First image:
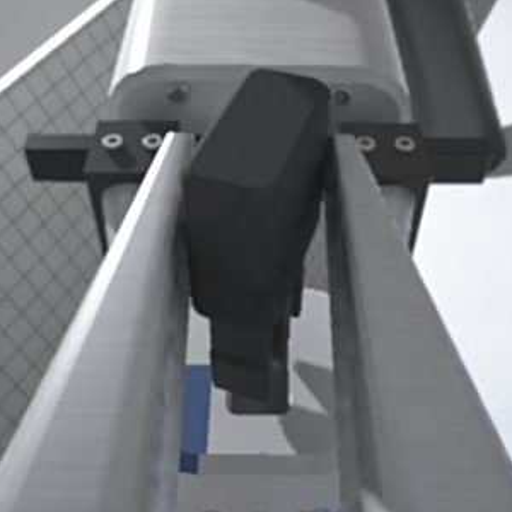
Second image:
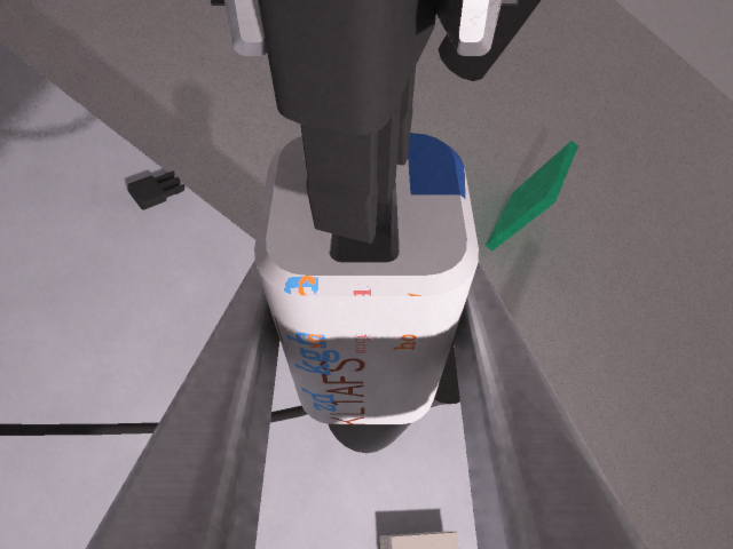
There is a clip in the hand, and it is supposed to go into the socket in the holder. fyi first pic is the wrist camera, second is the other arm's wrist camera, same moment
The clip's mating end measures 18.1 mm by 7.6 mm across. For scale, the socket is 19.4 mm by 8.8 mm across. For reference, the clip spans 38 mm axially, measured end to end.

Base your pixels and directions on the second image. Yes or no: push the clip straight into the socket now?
No. Turn the clip 19° anticlockwise, as seen from its tail end. Then slide it straight in.
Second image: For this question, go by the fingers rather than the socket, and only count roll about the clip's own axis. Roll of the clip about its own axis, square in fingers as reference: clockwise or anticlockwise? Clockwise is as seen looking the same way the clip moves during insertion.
clockwise
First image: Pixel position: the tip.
[259, 346]
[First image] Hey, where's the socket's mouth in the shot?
[258, 353]
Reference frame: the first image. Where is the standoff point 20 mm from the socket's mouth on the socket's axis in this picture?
[259, 255]
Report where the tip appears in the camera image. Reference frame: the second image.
[363, 191]
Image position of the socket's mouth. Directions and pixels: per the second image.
[364, 204]
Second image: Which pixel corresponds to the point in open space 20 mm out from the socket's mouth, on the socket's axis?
[363, 66]
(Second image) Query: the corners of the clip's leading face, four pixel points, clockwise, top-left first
[357, 146], [408, 157], [371, 244], [313, 228]
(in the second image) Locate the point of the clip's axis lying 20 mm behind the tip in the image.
[362, 42]
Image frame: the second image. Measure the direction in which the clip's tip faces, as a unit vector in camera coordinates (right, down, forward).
[0.00, 0.58, 0.82]
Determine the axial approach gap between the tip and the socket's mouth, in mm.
2.2 mm
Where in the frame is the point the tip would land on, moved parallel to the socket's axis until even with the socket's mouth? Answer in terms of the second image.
[363, 202]
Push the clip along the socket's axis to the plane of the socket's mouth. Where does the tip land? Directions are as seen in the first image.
[259, 355]
